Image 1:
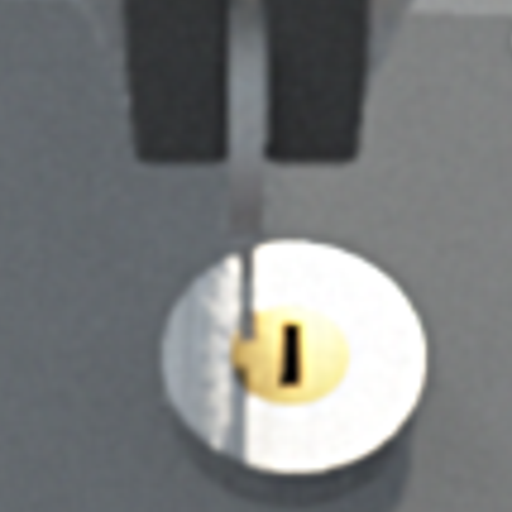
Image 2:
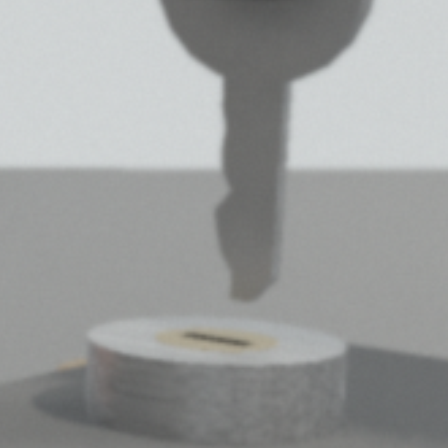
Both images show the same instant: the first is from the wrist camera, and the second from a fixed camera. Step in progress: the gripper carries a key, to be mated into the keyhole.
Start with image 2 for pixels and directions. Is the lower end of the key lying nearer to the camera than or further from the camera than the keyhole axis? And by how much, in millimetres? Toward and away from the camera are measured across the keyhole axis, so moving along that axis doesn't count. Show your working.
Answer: Image 2: tip at (242, 300), keyhole at (216, 339)
Image 1: tip at (246, 332), keyhole at (291, 354)
Let g be the gap along the axis, d the offset away from image 2's camera, and s the offset to the right in image 2
s ≈ 2.7 mm
In image 2 it looks 4.7 mm out along the axis: 0.98 g + 0.18 d = 4.7
In image 1 it looks -5.0 mm across the axis (right is positive): -0.84 d - 0.53 s = -5.0
Solving: g = 4.0 mm, d = 4.2 mm
Answer: Further, 4.2 mm
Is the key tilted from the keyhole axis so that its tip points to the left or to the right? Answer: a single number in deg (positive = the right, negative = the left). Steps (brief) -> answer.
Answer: Tip at (242, 300)
30 mm back along its center line: (259, 35)
If it were straight, that would be at (255, 35)
The difference has a component of 4.1 px to the right
At about 9.08 px/mm, that's 4.1 / 9.08 = 0.5 mm
Its tail end leans asin(0.5 / 30) = 1° that way, so its tip points to the left
Answer: -1
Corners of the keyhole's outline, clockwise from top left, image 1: (281, 320), (304, 321), (302, 388), (278, 387)
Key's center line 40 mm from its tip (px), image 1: (246, 67)
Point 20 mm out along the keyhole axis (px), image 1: (296, 245)
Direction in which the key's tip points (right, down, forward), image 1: [0.00, 0.39, 0.92]
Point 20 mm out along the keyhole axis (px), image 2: (224, 162)
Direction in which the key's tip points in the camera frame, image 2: [-0.04, 0.98, 0.17]
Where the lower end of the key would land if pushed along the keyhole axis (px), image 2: (241, 334)
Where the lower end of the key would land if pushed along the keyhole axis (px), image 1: (246, 352)
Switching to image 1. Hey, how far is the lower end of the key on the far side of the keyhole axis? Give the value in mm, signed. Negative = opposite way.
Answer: 0.2
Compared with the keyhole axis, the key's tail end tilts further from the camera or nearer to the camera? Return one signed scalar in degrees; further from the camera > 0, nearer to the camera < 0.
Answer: 1
